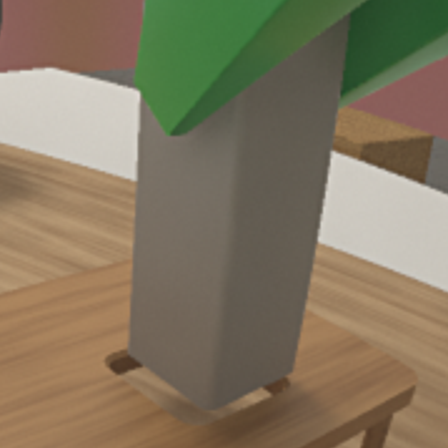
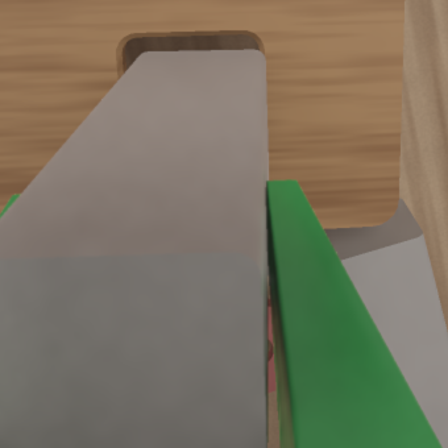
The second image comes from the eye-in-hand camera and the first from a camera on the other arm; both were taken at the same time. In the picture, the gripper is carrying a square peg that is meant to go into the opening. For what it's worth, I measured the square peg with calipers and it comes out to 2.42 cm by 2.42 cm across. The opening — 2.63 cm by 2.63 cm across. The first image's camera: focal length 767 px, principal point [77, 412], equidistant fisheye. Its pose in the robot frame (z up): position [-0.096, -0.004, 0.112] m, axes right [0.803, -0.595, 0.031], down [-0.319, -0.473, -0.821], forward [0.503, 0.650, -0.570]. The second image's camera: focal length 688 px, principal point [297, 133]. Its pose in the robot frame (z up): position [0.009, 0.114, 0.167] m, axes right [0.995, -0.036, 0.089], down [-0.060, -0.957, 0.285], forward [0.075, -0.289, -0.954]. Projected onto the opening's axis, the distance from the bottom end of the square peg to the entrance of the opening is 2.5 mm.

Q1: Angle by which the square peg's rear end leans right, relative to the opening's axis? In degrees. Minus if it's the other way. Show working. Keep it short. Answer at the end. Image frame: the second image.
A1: Tip at [204, 112]
50 mm back along its center line: [168, 228]
If it were straight, that would be at [188, 215]
The difference has a component of 20.2 px left
At about 8.15 px/mm, that's 20.2 / 8.15 = 2.5 mm
Its rear end leans asin(2.5 / 50) = 3° that way, so its tip points right
=> -3
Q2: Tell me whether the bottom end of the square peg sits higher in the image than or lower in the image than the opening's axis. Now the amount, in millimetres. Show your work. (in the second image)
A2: Tip at [204, 112], opening at [194, 103]
Gap along the axis ≈ 2.5 mm
Pushed straight in, it lands at [205, 109]
Its miss has a component of 5.7 px down in the image
Scale that way ≈ 4.94 px/mm
Offset = 5.7 / 4.94 = 1.2 mm
=> 1.2 mm lower
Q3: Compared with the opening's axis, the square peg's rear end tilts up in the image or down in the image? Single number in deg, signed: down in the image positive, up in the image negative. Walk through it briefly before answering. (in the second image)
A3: Tip at [204, 112]
50 mm back along its center line: [168, 228]
If it were straight, that would be at [188, 215]
The difference has a component of 12.0 px down in the image
At about 7.44 px/mm, that's 12.0 / 7.44 = 1.6 mm
Its rear end leans asin(1.6 / 50) = 2° that way, so its tip points up in the image
=> 2
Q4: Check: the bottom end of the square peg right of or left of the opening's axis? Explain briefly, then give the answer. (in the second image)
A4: Tip at [204, 112], opening at [194, 103]
Gap along the axis ≈ 2.5 mm
Pushed straight in, it lands at [205, 109]
Its miss has a component of 10.8 px right
Scale that way ≈ 5.14 px/mm
Offset = 10.8 / 5.14 = 2.1 mm
=> Right
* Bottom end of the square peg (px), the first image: [210, 359]
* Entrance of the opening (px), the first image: [197, 371]
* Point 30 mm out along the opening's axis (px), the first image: [215, 225]
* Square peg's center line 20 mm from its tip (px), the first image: [222, 266]
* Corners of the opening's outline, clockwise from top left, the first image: [102, 359], [200, 326], [291, 382], [193, 426]
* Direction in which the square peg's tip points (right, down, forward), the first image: [-0.01, 0.79, 0.61]
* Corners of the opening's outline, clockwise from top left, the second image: [119, 38], [259, 34], [263, 164], [131, 170]
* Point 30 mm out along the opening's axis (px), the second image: [183, 151]
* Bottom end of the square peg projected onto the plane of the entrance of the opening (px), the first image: [209, 370]
